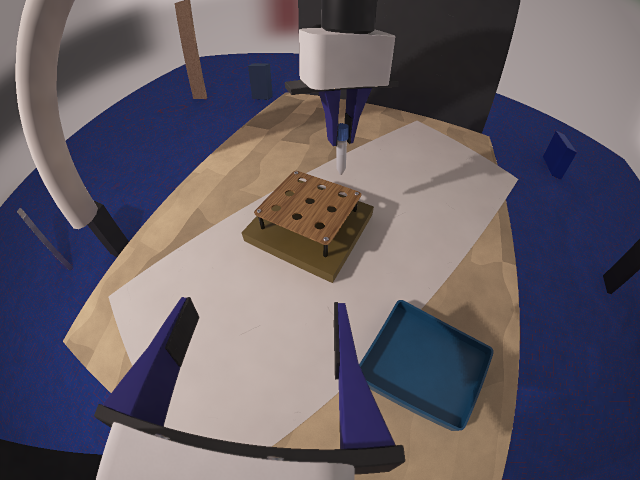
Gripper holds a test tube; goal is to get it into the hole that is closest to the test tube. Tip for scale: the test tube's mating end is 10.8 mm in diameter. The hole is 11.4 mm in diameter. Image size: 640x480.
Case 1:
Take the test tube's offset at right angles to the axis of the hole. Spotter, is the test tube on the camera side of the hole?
No

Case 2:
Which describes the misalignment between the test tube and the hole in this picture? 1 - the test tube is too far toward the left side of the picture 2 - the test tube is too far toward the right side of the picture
1

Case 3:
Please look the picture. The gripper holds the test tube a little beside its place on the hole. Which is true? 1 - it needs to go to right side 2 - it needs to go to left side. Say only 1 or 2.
1

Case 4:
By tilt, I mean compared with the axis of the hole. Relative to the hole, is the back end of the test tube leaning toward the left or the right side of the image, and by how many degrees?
Toward the left side, 2 degrees

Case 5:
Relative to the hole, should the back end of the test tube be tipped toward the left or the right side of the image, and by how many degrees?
Toward the right side, 2 degrees
